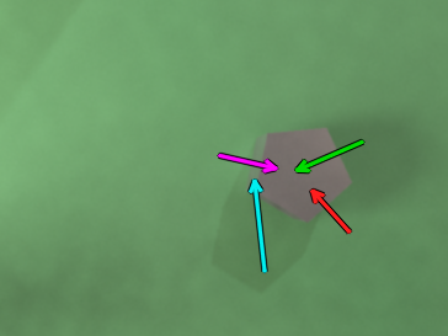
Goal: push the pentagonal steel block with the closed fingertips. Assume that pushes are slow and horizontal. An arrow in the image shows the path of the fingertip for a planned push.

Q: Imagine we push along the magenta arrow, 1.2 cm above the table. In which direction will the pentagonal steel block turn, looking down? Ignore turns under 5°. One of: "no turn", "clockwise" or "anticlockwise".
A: no turn
